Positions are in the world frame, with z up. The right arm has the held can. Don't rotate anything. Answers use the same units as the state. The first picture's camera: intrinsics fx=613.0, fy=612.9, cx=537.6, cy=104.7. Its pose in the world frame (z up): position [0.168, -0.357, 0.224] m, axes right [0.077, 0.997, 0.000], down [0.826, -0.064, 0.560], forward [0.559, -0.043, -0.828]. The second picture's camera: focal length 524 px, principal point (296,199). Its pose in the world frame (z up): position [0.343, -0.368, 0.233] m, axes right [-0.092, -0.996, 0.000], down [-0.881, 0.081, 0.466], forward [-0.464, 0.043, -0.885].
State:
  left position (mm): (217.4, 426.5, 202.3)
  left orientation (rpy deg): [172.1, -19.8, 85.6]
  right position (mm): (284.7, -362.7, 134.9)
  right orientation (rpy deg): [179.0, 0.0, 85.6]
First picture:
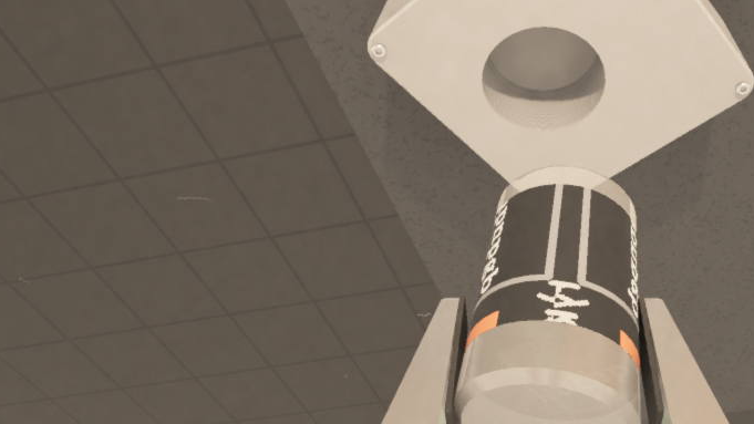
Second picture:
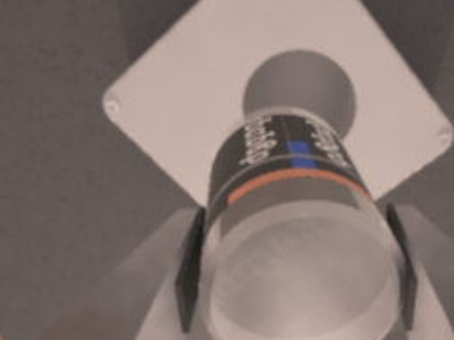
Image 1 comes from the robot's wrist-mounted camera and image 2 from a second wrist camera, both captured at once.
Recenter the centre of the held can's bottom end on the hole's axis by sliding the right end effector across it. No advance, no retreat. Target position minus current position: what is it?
(-2.9, -5.6, 0.0)
